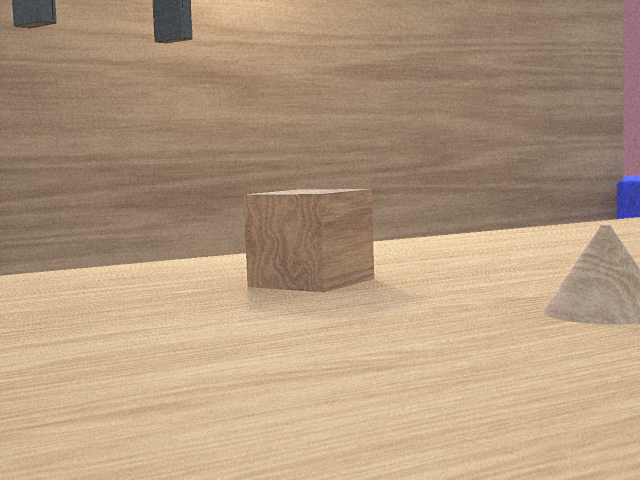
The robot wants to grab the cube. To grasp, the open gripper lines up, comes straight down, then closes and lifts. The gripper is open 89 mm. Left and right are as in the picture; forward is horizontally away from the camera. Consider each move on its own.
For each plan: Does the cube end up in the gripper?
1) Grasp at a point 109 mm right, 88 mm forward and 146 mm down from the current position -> Yes
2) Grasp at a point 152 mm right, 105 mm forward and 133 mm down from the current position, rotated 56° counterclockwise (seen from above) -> No
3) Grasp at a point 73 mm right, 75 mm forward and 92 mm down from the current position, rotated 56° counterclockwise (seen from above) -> No
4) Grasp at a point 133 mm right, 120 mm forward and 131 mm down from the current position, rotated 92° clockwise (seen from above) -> No
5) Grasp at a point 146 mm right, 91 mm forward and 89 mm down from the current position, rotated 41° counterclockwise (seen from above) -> No
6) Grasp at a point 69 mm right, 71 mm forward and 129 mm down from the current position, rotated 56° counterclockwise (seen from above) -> No
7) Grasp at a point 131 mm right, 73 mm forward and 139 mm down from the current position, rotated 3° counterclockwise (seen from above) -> Yes
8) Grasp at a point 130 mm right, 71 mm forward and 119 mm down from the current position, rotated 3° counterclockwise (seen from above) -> Yes
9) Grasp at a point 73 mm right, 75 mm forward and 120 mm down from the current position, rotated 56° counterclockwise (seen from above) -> No
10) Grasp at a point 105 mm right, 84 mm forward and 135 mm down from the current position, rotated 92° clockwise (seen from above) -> Yes
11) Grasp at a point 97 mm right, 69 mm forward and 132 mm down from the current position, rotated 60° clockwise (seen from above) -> Yes
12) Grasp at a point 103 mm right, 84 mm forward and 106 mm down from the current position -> Yes
